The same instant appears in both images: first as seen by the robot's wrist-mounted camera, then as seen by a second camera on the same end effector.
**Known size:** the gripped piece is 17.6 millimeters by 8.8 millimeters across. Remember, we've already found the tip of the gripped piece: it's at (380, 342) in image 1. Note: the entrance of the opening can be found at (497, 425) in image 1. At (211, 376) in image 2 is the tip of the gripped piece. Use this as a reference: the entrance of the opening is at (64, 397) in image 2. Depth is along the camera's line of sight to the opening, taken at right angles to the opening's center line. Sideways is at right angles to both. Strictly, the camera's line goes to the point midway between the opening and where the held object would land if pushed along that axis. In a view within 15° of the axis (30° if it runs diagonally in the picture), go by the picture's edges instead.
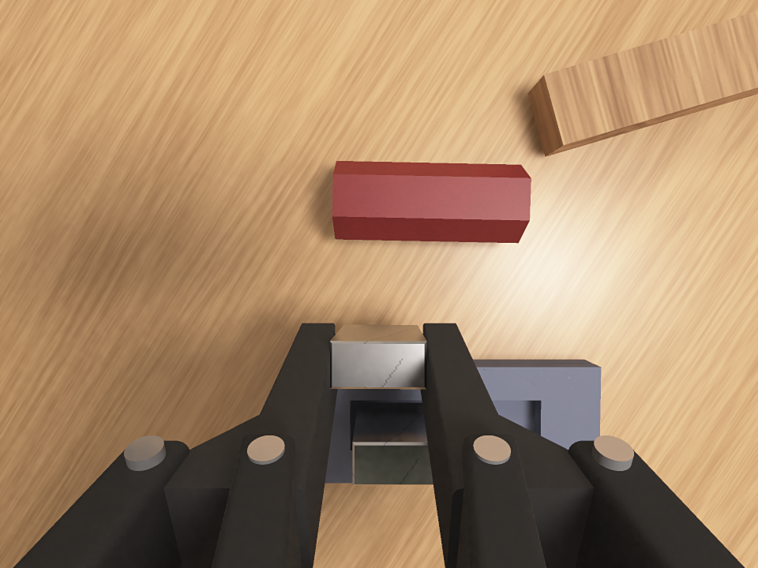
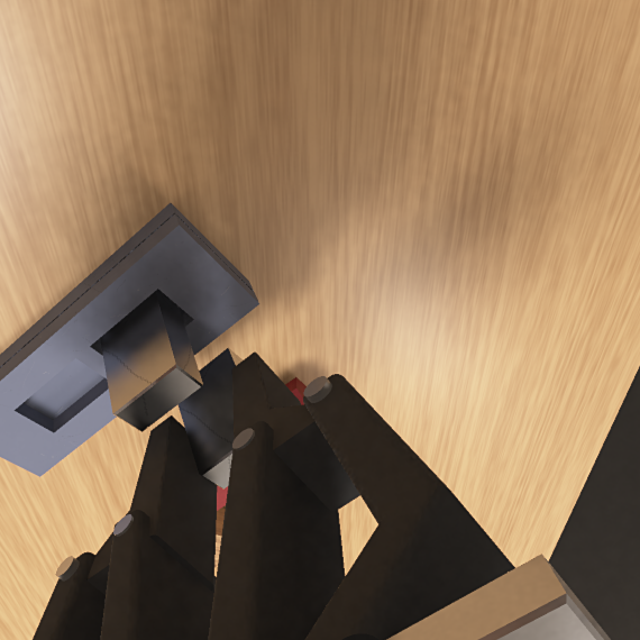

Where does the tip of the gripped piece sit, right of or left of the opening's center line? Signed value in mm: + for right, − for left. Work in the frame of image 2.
+35.9
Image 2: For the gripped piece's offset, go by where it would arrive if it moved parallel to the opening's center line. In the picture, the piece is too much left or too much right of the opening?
Too much right
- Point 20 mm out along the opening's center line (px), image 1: (521, 458)
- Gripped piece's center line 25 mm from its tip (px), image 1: (378, 362)
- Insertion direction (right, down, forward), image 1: [0.00, -0.04, 1.00]
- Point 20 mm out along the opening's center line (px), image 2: (70, 458)
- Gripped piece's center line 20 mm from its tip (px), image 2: (232, 434)
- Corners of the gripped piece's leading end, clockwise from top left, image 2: (175, 389), (227, 348), (246, 364), (195, 403)
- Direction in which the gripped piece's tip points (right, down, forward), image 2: [-0.26, -0.68, 0.69]
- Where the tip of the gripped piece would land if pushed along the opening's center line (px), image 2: (208, 370)
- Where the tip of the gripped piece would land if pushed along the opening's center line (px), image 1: (380, 341)
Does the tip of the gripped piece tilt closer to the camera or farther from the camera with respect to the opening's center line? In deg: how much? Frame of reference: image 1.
Farther, 1 deg
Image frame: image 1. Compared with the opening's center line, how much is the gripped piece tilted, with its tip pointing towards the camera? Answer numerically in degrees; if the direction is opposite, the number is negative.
-1
